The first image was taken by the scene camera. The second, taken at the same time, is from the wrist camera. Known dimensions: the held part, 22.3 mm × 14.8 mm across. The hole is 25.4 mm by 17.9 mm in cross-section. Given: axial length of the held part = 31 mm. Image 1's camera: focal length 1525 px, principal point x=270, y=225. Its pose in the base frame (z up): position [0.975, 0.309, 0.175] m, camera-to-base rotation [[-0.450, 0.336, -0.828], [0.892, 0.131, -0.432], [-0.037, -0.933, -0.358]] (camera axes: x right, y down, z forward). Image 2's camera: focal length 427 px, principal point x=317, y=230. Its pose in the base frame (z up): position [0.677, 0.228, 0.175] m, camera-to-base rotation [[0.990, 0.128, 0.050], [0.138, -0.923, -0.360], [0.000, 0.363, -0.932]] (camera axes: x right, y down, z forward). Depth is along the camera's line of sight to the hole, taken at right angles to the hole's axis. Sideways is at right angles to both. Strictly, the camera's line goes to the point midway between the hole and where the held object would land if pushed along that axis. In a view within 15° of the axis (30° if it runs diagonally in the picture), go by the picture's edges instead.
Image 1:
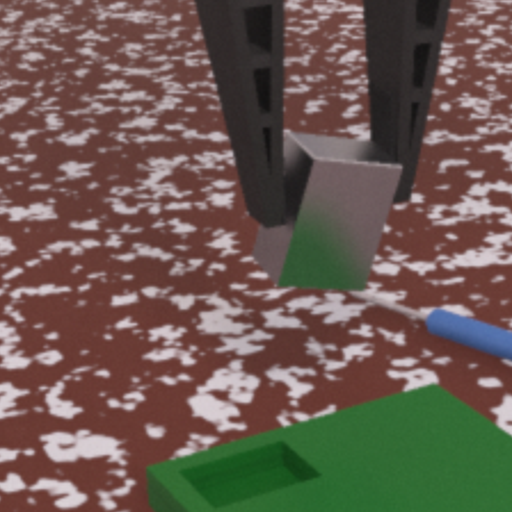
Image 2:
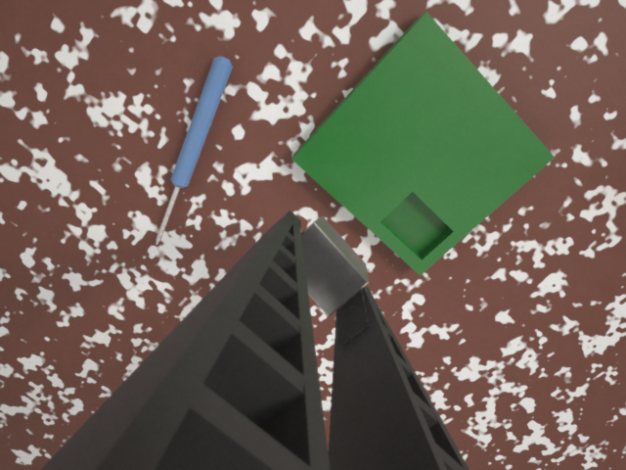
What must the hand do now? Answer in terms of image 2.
Tilt the held part's rear end 17 degrees further from the camera, pivoting on its leading end. Twist it 4 degrees anticlockwise, as seen from its rear end. Move the held part 34.7 mm to the right and 14.5 mm further from the camera. Then push it straight in.
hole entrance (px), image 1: x=249, y=473
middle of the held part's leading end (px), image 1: x=307, y=275
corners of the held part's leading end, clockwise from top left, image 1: x=253, y=258, x=334, y=263, x=361, y=291, x=277, y=287
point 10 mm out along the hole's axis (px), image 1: x=247, y=431
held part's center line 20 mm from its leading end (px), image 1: x=330, y=195
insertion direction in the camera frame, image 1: [0.04, 0.93, 0.36]
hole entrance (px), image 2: x=417, y=227
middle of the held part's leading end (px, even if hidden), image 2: x=328, y=253
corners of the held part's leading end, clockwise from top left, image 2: x=292, y=244, x=322, y=217, x=364, y=263, x=334, y=289
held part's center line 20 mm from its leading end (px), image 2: x=324, y=263
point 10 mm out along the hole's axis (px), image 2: x=422, y=236
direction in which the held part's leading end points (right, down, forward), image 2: [0.09, -0.09, 0.99]
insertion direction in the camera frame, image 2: [0.00, -0.36, 0.93]
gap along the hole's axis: 30.6 mm
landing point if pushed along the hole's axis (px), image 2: x=326, y=222
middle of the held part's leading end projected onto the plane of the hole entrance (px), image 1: x=310, y=395
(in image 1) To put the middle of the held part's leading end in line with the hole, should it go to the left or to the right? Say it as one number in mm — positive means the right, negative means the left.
-14.2
